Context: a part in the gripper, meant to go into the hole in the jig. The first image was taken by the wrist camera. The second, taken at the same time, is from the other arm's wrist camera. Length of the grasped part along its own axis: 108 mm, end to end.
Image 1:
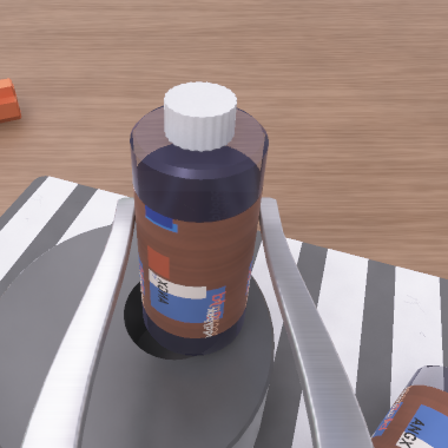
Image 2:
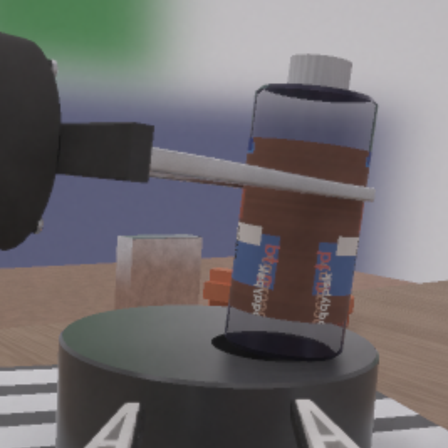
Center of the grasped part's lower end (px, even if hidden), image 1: (194, 311)
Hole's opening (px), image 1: (176, 309)
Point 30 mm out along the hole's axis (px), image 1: (173, 268)
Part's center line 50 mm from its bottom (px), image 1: (196, 231)
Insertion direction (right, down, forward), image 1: [0.00, 0.76, 0.65]
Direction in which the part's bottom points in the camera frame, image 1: [-0.02, 0.80, 0.60]
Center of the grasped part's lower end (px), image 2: (282, 346)
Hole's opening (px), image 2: (270, 345)
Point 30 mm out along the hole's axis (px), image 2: (276, 270)
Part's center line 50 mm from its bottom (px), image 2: (300, 217)
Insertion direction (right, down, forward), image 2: [-0.06, 0.99, 0.14]
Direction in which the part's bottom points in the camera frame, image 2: [-0.12, 0.99, 0.11]
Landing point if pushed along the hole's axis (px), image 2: (282, 350)
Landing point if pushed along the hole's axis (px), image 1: (194, 313)

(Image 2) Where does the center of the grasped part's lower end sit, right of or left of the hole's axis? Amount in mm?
Right, 4.5 mm

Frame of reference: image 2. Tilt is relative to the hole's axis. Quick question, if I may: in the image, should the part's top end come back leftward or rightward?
It should come back 3° leftward.

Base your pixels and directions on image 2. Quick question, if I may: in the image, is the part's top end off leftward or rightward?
It is off 3° rightward.

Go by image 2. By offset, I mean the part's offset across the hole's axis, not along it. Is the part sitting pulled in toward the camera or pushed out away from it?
Pulled in toward the camera, 7.1 mm.

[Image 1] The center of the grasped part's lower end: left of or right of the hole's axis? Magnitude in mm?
Right, 8.0 mm

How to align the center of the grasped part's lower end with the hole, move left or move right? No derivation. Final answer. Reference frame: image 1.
Left
